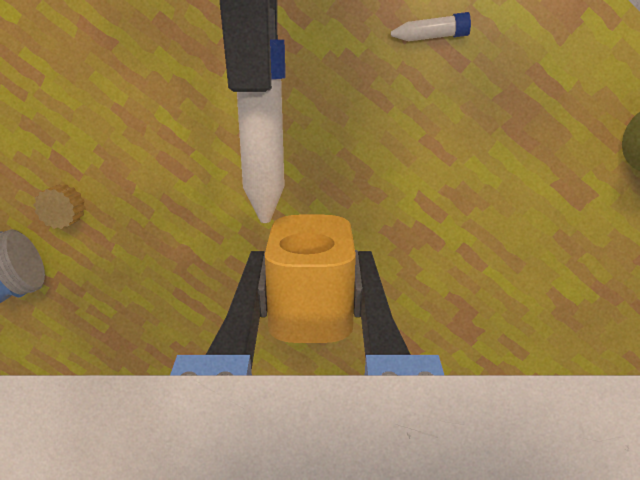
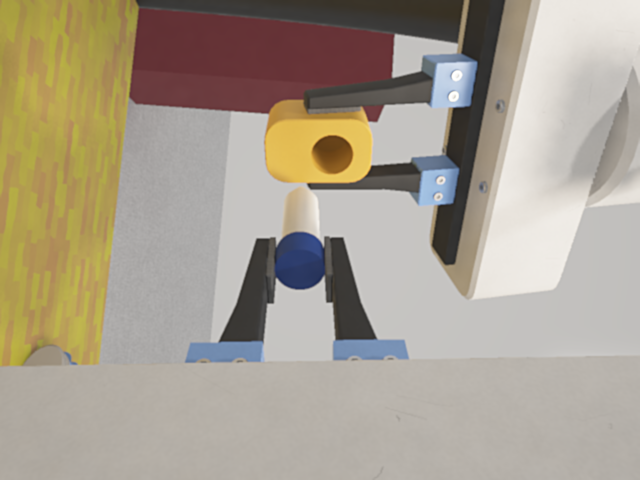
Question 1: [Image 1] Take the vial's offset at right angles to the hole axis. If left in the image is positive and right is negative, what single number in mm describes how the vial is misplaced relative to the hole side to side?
+12.7 mm

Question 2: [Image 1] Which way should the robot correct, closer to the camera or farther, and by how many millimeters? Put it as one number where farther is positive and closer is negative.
-13.3 mm

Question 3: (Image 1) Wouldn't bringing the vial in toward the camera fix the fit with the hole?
Yes
